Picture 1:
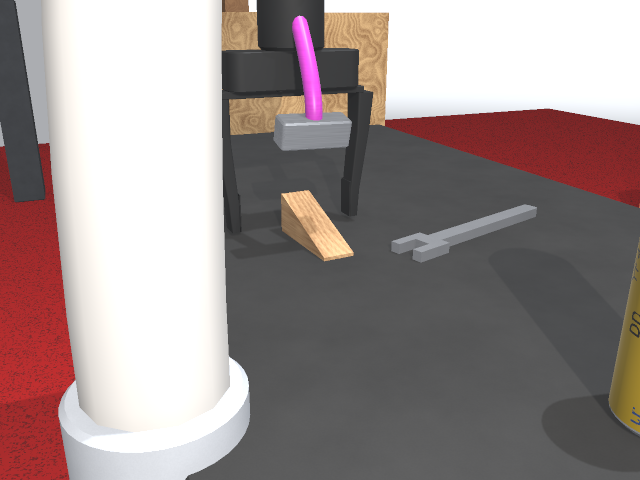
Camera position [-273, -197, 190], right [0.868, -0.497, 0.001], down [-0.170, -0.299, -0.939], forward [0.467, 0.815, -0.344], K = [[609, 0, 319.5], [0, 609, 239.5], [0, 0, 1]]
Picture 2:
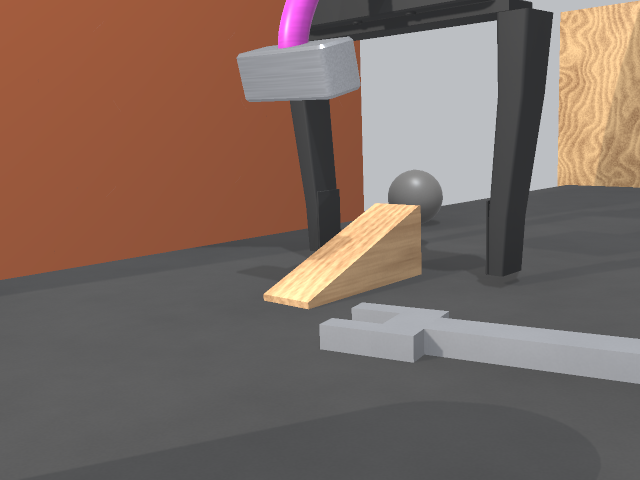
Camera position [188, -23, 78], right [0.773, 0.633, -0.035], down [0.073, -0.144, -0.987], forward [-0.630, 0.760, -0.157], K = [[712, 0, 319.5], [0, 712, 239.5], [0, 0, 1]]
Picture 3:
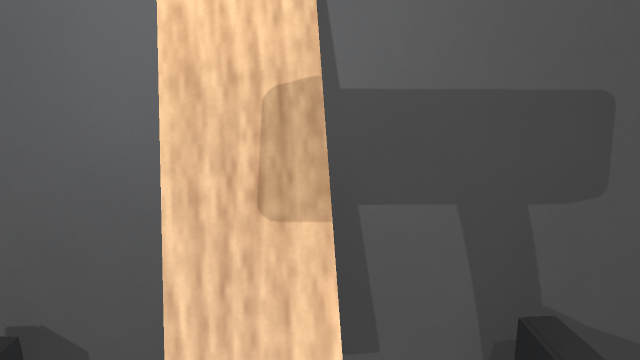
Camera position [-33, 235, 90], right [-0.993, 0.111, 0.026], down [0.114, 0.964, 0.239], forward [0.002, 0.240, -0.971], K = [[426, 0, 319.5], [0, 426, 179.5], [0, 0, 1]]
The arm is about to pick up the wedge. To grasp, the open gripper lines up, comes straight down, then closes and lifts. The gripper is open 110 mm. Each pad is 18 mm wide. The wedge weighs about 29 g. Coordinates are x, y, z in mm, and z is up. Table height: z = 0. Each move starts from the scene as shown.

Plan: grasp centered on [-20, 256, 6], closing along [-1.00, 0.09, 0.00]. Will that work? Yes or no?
Yes

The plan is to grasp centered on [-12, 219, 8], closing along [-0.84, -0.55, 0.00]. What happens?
It slips out of the fingers as they lift.

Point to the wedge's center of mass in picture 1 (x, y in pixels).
[309, 225]

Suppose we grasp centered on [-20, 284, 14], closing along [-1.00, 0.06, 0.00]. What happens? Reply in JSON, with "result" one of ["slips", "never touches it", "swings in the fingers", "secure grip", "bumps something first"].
{"result": "secure grip"}

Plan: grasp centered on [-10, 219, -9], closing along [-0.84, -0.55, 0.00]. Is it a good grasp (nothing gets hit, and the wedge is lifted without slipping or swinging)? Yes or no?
No

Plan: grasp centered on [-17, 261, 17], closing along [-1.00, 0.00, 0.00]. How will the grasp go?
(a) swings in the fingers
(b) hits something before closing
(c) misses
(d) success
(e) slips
d

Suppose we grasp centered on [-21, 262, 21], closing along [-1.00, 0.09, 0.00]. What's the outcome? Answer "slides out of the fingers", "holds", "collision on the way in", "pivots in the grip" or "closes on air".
holds

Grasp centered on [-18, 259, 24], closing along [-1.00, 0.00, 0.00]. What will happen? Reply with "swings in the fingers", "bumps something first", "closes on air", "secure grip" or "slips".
secure grip

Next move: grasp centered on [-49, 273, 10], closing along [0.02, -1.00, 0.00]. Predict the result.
The fingers miss it, and close on air.

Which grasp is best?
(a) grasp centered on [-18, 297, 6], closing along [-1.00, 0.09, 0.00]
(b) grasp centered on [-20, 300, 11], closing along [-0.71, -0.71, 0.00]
(a)
